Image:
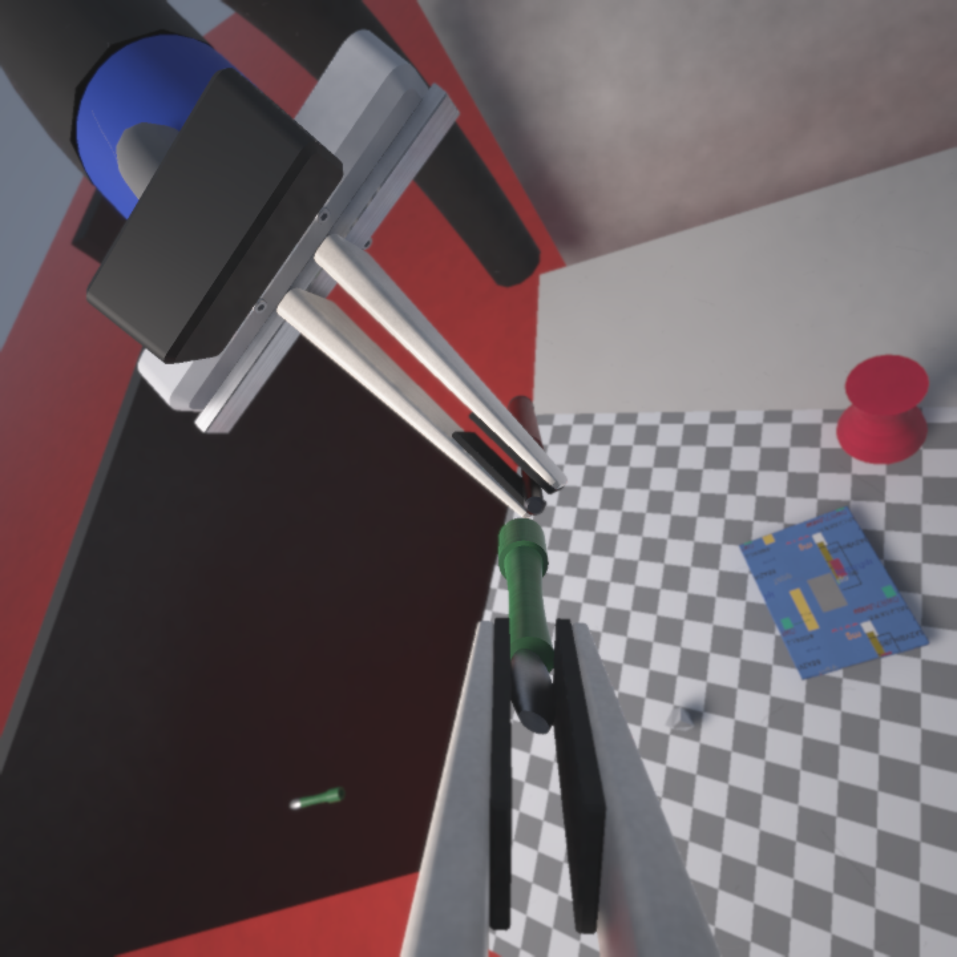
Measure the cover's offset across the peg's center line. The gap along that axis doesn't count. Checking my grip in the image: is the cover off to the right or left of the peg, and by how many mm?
Left, 4.0 mm
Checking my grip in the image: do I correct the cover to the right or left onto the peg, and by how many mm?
Right, 4.0 mm
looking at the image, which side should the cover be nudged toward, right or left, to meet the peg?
right
